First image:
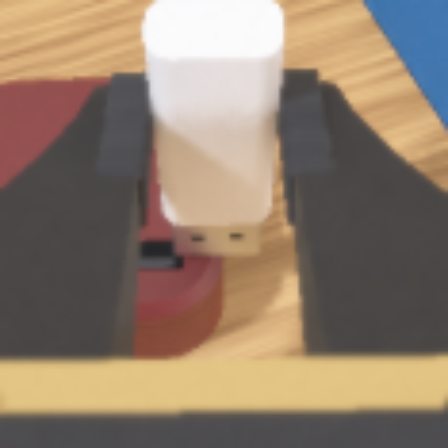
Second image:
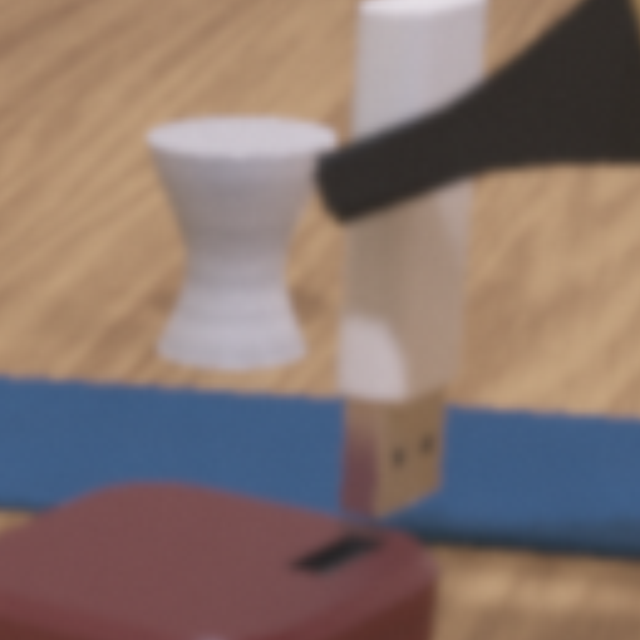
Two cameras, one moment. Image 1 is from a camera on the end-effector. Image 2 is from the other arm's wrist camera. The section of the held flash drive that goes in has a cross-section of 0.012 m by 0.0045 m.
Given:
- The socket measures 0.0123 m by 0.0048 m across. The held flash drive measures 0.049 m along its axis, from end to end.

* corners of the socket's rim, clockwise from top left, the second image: (282, 566), (348, 533), (390, 543), (325, 576)

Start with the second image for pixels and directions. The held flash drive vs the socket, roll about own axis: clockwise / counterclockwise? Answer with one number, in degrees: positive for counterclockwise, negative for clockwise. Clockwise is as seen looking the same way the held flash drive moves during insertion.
-1

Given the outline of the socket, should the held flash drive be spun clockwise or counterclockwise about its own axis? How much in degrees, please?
counterclockwise, 1°
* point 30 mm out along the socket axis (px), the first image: (123, 147)
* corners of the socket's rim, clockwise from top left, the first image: (98, 241), (183, 239), (184, 269), (97, 272)

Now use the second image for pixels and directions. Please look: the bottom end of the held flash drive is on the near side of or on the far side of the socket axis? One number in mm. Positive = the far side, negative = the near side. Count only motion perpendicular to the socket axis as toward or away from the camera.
9.9

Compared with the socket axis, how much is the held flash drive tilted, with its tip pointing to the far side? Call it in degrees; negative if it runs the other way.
0
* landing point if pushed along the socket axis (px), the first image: (217, 248)
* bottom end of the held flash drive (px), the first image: (217, 240)
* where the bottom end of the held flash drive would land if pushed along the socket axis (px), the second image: (388, 524)
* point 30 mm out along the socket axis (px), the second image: (355, 253)
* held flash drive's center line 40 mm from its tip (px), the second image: (416, 100)

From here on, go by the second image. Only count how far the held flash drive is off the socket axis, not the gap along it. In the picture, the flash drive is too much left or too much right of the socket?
Too much right

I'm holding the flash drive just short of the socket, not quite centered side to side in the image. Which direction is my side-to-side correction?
Leftward.
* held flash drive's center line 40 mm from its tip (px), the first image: (214, 79)
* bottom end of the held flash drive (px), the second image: (389, 501)
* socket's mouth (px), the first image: (140, 255)
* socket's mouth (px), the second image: (337, 554)
